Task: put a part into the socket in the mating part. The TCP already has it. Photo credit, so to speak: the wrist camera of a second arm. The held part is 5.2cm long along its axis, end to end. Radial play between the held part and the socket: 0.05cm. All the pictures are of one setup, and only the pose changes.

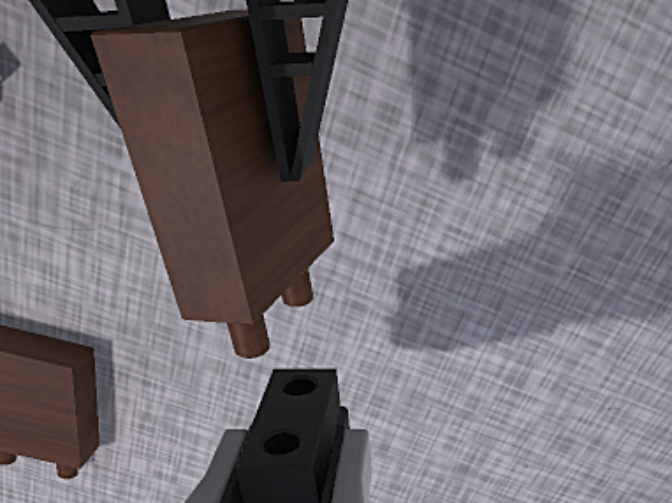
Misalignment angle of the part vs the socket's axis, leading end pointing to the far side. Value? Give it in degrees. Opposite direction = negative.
-0.8

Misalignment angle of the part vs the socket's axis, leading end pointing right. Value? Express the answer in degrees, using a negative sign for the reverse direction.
2.5

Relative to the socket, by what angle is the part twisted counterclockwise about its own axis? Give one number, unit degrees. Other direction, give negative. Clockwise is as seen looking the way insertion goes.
-13.3

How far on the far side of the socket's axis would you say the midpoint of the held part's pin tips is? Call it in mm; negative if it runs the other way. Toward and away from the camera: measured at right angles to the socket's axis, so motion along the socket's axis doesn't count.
-0.2
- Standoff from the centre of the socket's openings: 21.7 mm

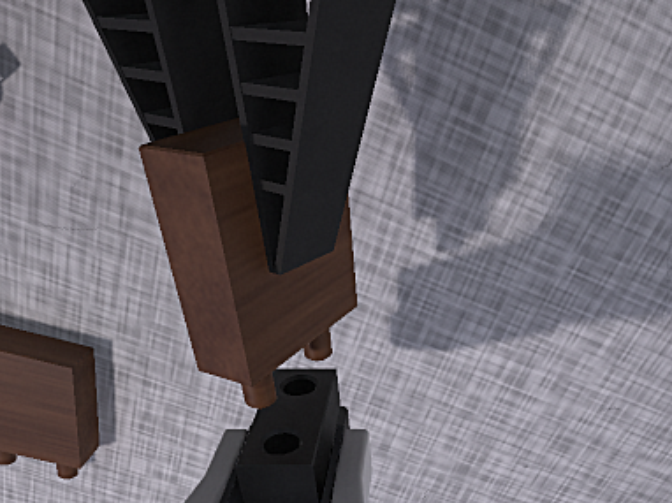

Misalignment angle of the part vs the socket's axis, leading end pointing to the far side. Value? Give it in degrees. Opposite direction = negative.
0.0

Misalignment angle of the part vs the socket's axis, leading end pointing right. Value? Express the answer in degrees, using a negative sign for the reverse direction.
0.0

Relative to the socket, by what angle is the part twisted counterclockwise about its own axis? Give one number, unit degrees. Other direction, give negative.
-25.9

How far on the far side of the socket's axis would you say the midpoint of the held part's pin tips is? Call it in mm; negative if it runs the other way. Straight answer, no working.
5.6
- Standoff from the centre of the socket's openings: 5.4 mm
